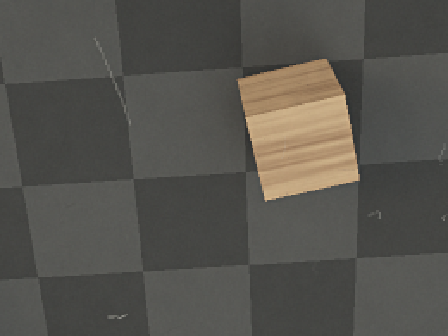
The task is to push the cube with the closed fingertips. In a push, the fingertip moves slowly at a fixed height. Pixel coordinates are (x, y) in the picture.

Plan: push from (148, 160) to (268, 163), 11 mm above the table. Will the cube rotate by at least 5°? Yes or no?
Yes
